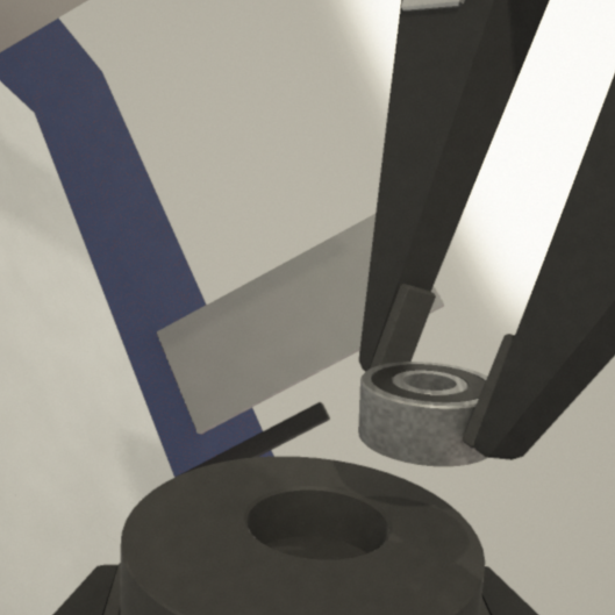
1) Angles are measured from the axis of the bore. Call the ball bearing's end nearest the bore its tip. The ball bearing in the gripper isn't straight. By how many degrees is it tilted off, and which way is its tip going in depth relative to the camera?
2°, tip away from the camera

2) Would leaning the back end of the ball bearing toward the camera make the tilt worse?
Yes

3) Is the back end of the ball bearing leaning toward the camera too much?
Yes

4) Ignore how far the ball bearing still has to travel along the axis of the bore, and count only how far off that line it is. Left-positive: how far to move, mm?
17 mm

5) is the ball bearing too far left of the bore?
no

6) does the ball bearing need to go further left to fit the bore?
yes

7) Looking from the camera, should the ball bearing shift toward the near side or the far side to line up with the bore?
Near side

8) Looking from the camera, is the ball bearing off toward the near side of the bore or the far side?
Far side

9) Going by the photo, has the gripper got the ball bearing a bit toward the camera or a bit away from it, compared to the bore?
A bit away from the camera, 7 mm.
